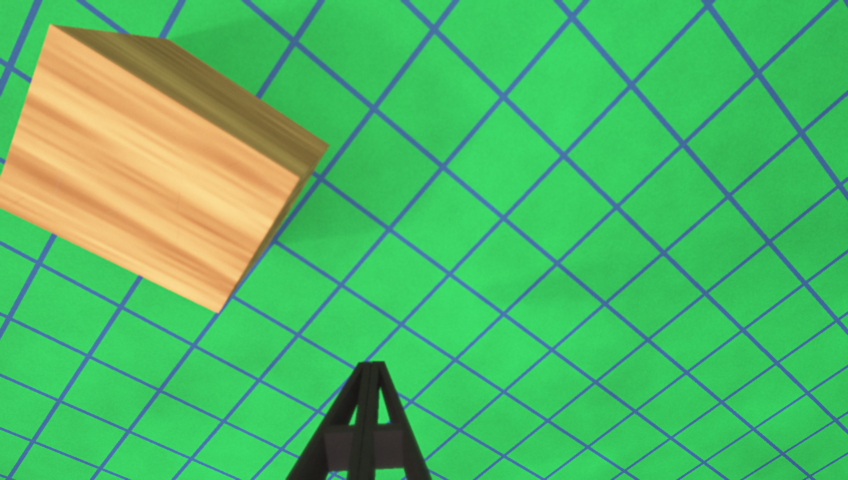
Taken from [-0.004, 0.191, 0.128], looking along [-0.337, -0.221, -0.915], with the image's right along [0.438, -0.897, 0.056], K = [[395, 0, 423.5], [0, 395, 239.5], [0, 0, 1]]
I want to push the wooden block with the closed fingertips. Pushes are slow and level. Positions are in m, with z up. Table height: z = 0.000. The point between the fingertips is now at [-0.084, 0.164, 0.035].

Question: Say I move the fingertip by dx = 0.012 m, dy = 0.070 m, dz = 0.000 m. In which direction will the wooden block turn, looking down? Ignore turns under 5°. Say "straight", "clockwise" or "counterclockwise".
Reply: clockwise

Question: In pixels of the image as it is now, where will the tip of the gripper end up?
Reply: [132, 252]
